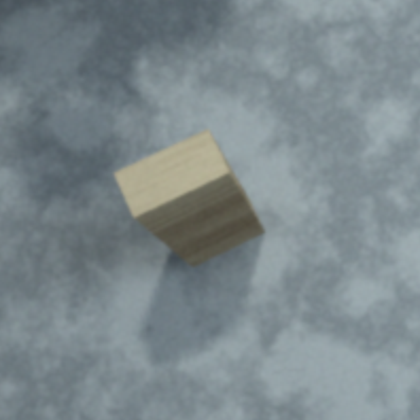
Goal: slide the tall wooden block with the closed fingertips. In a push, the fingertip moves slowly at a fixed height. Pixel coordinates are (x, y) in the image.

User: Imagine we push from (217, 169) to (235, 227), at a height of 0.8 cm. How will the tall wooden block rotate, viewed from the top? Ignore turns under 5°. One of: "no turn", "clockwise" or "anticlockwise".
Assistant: clockwise
